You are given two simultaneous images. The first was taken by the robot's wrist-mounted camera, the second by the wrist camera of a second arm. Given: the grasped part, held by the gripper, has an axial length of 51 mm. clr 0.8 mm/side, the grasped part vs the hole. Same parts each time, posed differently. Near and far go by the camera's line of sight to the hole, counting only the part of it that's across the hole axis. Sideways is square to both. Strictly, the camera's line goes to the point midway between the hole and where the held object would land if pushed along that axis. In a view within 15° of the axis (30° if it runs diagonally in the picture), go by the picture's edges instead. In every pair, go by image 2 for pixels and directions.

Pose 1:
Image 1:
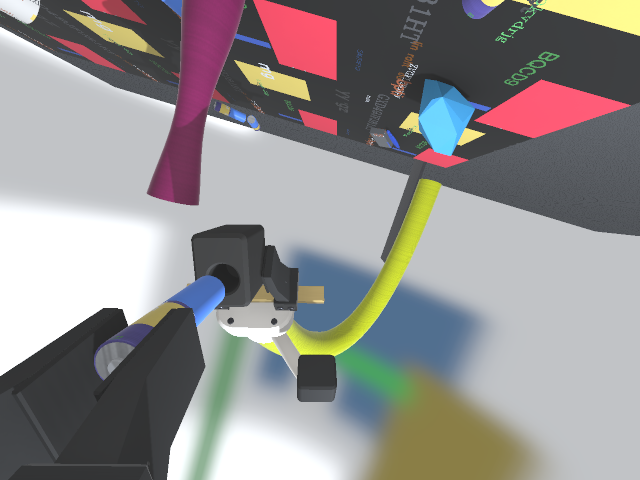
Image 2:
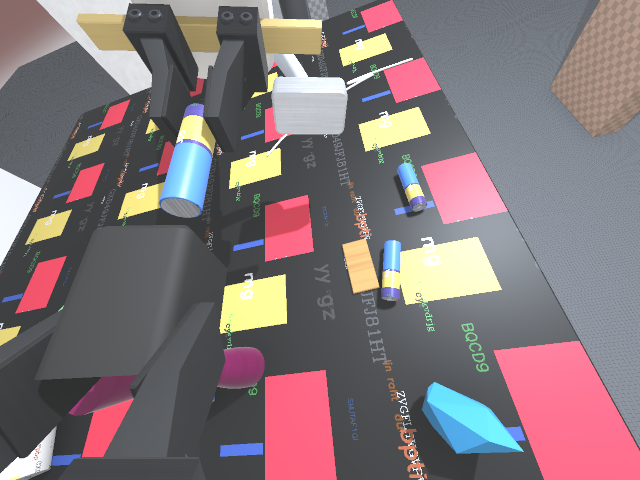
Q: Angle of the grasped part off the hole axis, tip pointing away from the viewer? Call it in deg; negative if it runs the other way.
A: 0

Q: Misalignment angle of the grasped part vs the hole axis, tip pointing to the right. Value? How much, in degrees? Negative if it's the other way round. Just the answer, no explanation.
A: 0

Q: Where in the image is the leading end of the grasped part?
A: (180, 208)

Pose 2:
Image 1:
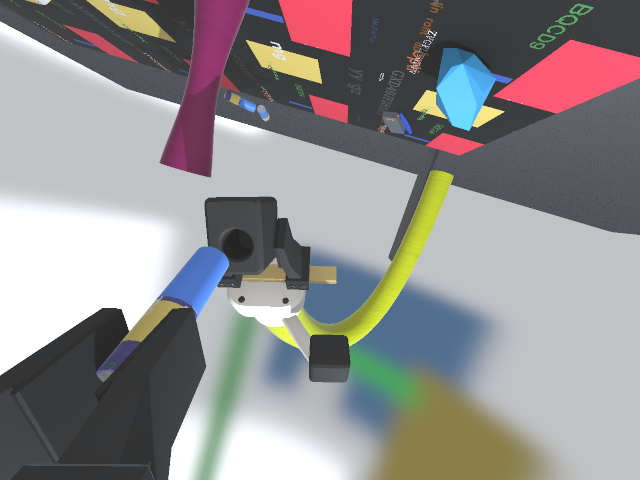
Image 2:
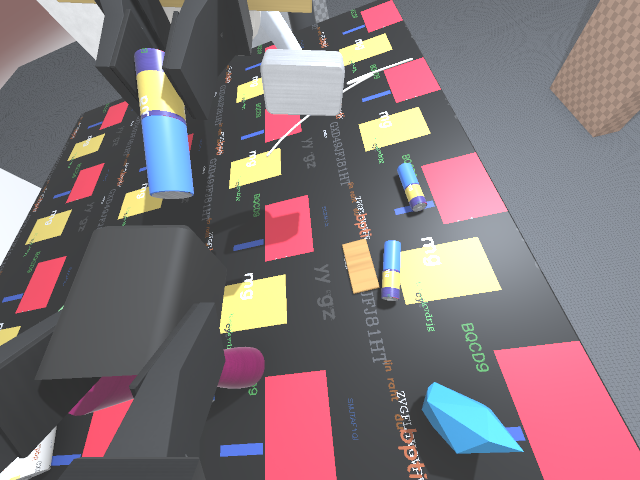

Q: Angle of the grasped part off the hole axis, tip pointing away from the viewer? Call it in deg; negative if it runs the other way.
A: 20

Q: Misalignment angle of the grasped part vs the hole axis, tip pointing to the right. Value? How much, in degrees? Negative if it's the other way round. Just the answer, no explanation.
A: 17

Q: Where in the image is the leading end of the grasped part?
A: (172, 195)

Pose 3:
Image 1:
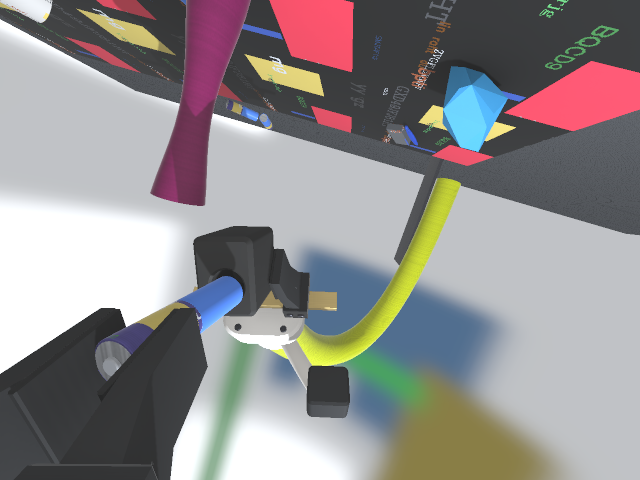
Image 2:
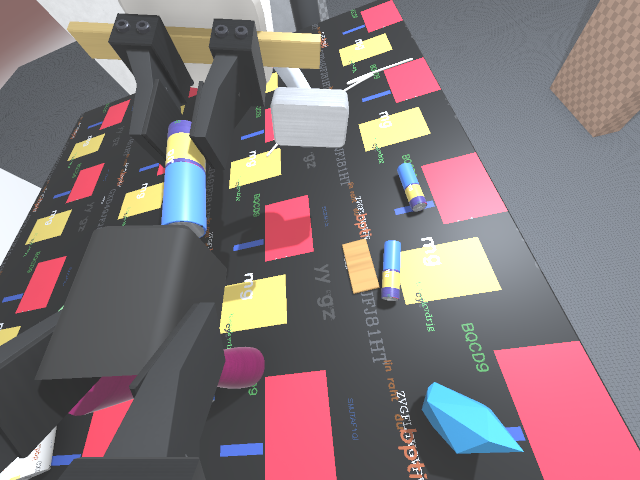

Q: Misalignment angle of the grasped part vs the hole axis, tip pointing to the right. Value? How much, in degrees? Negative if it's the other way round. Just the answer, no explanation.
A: 8

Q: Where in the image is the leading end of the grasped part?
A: (184, 231)
